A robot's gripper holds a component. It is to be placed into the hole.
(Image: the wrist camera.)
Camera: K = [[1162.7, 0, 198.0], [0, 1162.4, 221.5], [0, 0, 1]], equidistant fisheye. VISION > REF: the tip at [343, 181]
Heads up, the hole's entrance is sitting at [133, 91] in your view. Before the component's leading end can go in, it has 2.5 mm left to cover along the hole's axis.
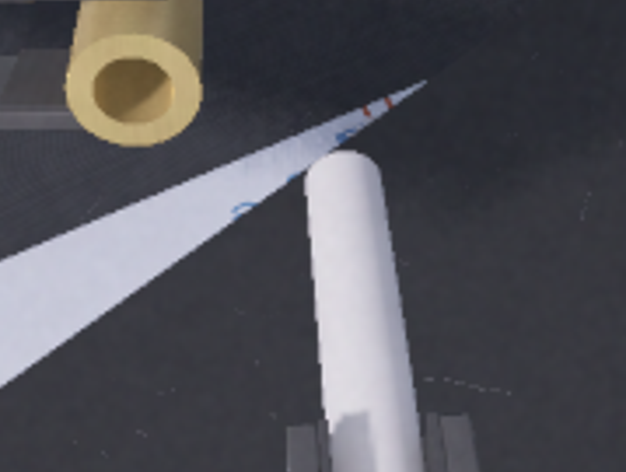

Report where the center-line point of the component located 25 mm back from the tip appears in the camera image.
[358, 305]

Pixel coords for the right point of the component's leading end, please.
[380, 180]

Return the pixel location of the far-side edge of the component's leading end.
[341, 209]

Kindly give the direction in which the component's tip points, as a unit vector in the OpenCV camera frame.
[0.01, -0.66, 0.75]

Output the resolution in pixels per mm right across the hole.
7.3

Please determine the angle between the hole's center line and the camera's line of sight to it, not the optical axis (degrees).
35

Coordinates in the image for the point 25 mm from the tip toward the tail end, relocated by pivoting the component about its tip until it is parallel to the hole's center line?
[358, 305]

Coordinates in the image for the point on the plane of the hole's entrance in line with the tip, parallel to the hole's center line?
[341, 170]

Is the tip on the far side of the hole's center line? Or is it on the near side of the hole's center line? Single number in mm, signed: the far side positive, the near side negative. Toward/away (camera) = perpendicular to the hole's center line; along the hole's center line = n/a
+14.6

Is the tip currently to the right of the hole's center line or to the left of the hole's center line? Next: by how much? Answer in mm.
29.1 mm right

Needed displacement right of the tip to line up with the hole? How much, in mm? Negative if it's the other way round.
-29.1
